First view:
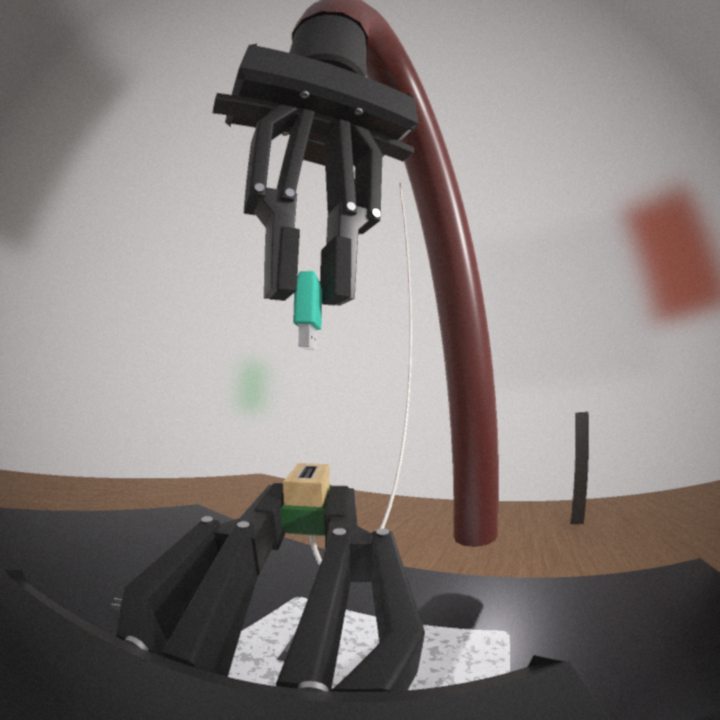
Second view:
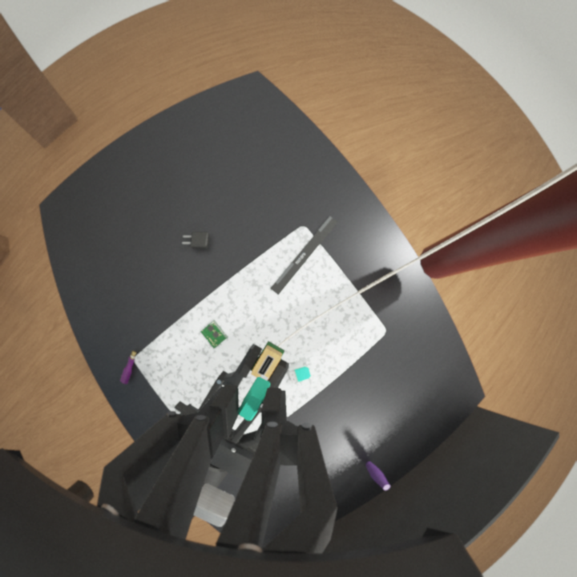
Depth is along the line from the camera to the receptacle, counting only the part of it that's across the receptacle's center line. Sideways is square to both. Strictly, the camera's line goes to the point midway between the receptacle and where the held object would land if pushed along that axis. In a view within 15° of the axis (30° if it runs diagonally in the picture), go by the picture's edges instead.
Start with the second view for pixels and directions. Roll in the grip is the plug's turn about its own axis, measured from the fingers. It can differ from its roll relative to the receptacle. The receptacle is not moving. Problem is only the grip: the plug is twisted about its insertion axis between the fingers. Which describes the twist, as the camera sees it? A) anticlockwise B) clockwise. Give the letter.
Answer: B
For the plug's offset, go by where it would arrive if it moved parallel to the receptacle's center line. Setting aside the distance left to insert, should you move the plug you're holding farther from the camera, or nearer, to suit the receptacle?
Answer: Farther
